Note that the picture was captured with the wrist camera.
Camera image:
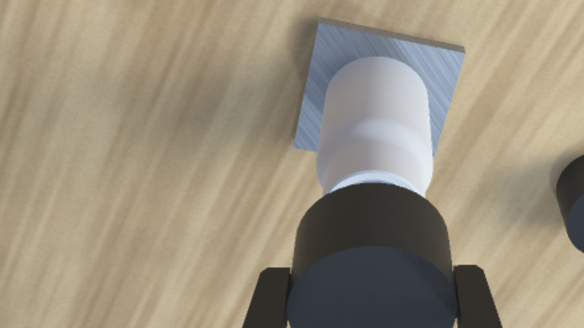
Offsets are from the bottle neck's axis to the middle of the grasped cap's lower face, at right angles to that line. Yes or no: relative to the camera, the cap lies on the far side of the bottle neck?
No
